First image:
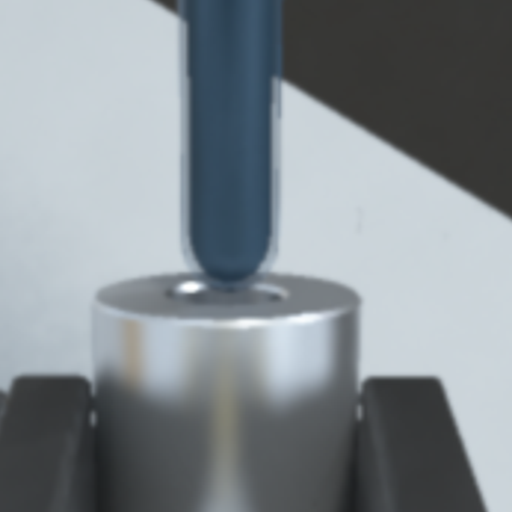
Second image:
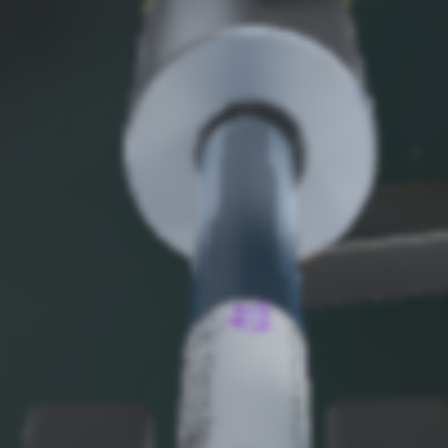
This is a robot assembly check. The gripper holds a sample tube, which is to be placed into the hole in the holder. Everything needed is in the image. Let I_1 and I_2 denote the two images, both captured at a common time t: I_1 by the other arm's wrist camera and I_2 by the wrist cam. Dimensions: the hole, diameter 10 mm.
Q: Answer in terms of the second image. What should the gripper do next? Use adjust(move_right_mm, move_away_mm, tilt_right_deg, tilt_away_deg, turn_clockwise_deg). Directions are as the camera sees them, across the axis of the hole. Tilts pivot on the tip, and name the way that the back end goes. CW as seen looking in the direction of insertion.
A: adjust(0.3, 0.3, 1, 0, 0)
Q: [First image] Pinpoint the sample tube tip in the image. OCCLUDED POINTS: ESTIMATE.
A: (229, 290)
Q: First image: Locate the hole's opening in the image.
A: (226, 293)
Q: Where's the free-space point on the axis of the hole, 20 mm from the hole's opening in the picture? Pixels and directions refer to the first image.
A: (226, 50)
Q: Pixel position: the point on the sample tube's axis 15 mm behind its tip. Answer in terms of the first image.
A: (230, 111)
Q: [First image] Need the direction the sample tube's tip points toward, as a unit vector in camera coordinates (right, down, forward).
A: [0.01, 0.96, 0.29]
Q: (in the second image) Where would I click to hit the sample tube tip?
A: (247, 151)
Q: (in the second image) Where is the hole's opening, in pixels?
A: (250, 154)
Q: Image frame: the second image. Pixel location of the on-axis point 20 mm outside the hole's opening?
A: (252, 226)
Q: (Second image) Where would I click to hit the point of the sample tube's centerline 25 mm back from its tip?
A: (246, 244)
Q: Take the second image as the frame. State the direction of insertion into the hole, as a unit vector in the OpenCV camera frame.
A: [0.03, -0.48, 0.88]
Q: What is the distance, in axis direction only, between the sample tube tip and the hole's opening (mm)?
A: 0.2
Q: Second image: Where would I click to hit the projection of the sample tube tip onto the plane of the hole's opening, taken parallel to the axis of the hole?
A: (247, 151)
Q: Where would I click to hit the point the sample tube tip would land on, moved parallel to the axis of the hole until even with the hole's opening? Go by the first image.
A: (229, 292)
